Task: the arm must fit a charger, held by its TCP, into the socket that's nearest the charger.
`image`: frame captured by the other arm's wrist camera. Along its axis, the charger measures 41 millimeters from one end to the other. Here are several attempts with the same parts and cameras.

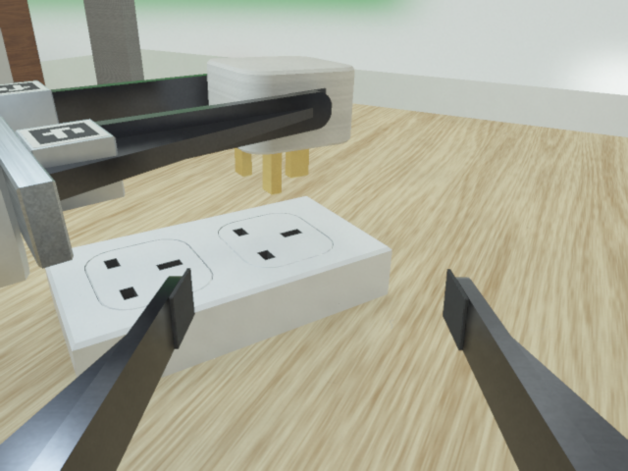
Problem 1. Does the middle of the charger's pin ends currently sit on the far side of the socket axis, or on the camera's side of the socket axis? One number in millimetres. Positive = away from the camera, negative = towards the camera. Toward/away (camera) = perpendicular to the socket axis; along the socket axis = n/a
1.3

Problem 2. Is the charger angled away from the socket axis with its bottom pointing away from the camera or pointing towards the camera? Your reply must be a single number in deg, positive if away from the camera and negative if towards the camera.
-1
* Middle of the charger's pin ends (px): (279, 178)
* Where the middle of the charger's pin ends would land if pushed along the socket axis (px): (280, 235)
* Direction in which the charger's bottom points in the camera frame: [-0.03, 0.90, 0.43]

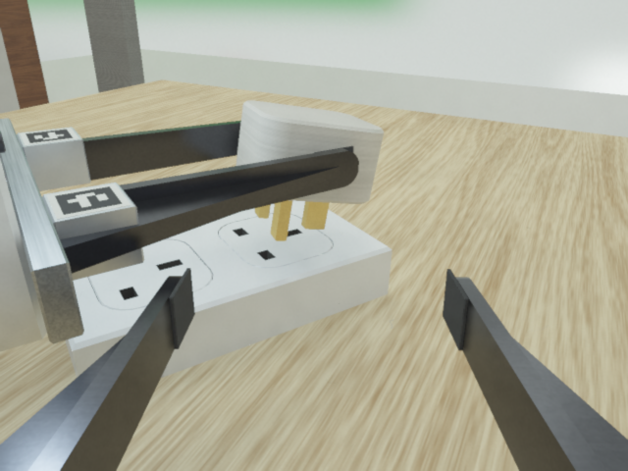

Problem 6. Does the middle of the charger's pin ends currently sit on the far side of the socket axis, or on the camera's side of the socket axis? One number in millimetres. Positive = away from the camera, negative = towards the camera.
-9.4

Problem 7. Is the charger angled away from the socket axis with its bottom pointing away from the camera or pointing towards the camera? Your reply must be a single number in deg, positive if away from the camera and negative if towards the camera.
-6
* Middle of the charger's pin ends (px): (293, 227)
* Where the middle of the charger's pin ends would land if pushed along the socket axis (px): (293, 248)
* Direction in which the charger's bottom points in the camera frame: [-0.17, 0.93, 0.34]

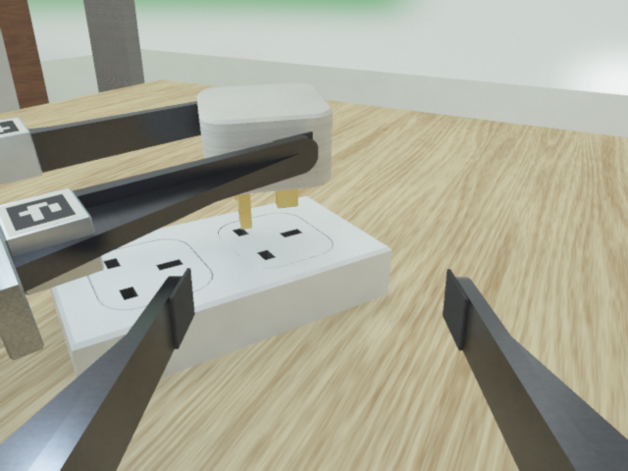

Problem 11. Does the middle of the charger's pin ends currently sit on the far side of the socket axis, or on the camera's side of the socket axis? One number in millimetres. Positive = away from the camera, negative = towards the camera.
-0.7

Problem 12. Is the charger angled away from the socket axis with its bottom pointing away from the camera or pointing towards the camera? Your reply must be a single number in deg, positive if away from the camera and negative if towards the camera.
5
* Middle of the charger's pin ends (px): (267, 207)
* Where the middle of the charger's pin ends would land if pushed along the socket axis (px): (268, 238)
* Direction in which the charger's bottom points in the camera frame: [-0.01, 0.85, 0.53]

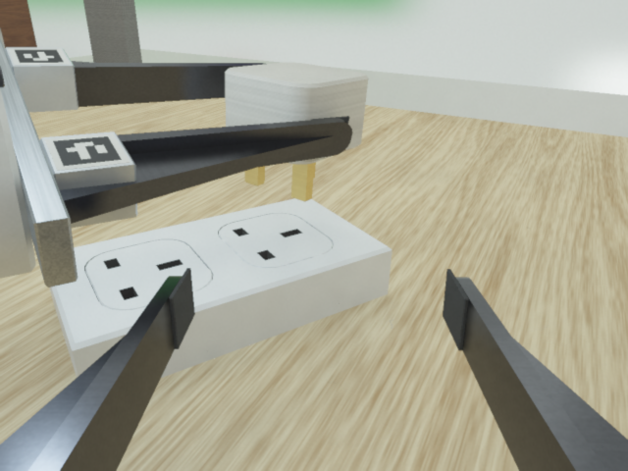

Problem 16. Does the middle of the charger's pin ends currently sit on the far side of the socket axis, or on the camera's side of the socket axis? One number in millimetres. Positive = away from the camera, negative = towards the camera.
3.6

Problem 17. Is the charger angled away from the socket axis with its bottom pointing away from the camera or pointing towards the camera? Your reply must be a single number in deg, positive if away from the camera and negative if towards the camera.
-1
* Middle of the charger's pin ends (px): (293, 184)
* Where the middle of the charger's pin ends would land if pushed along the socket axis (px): (293, 233)
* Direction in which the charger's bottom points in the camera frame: [-0.07, 0.90, 0.43]

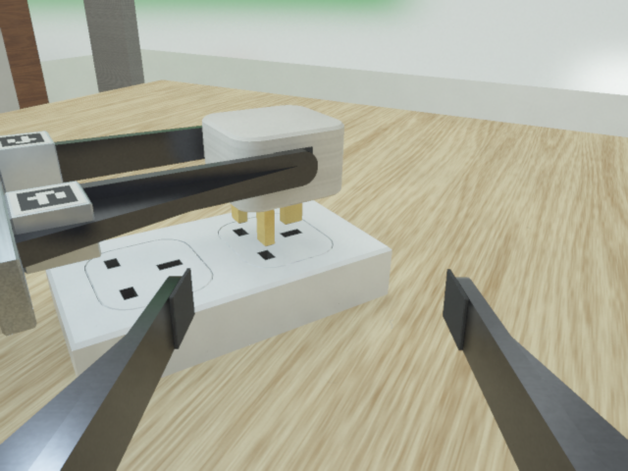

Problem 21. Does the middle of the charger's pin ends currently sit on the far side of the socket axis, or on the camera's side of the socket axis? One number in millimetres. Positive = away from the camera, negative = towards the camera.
0.0

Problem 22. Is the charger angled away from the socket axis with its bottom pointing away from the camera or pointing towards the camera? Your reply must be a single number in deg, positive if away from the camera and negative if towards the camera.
0
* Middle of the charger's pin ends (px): (274, 225)
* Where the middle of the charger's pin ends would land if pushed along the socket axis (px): (274, 237)
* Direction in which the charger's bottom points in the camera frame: [-0.02, 0.89, 0.45]

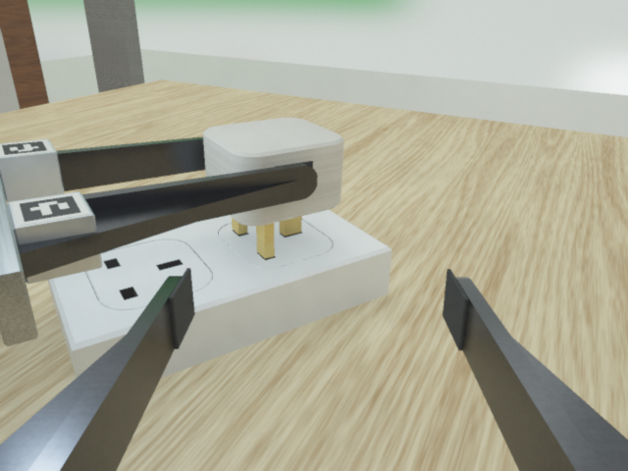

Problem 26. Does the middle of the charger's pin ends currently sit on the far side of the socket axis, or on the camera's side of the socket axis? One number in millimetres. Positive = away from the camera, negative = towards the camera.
-0.1

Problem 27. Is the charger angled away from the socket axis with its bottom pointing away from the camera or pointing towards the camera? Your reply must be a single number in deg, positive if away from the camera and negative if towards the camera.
0
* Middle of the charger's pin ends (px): (274, 237)
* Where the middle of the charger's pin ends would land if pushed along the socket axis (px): (274, 237)
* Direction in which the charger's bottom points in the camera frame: [-0.03, 0.89, 0.45]

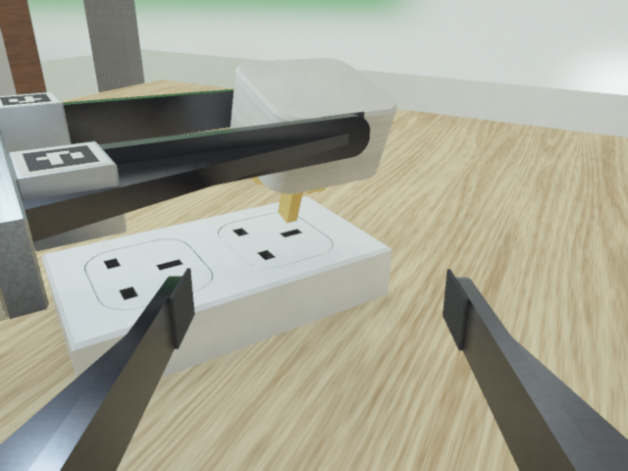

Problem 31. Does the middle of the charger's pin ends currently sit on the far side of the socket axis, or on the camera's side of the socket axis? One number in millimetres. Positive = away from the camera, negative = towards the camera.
-9.5

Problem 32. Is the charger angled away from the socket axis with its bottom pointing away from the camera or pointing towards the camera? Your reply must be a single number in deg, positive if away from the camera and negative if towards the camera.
14
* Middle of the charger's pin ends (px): (295, 193)
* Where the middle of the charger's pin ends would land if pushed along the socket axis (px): (295, 248)
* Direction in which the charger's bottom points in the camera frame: [-0.19, 0.75, 0.64]

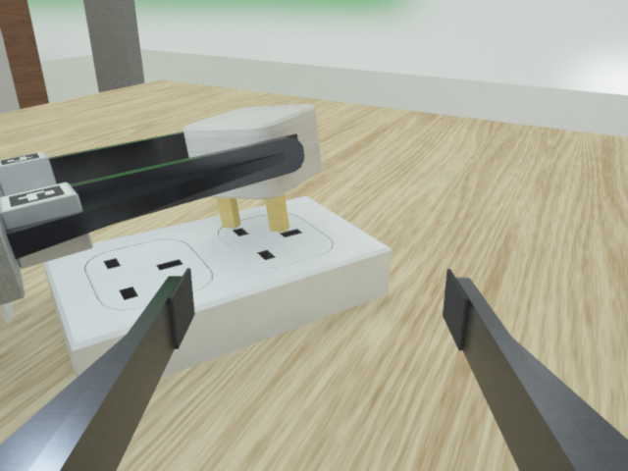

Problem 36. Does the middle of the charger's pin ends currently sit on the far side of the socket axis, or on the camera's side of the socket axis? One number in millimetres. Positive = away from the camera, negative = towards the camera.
6.7

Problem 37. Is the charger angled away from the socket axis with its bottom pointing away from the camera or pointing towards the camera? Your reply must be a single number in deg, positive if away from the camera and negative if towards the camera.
-5
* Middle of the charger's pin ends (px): (267, 219)
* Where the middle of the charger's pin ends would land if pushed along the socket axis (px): (268, 230)
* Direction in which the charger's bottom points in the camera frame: [0.11, 0.92, 0.37]
